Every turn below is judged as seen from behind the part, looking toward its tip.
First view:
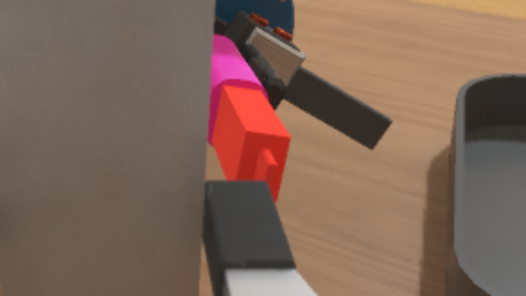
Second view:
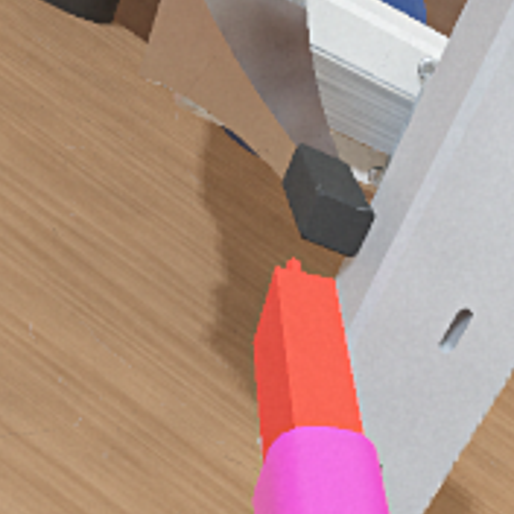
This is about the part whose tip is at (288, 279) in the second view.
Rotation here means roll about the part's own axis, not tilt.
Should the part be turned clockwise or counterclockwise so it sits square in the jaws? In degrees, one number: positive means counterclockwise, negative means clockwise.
+22
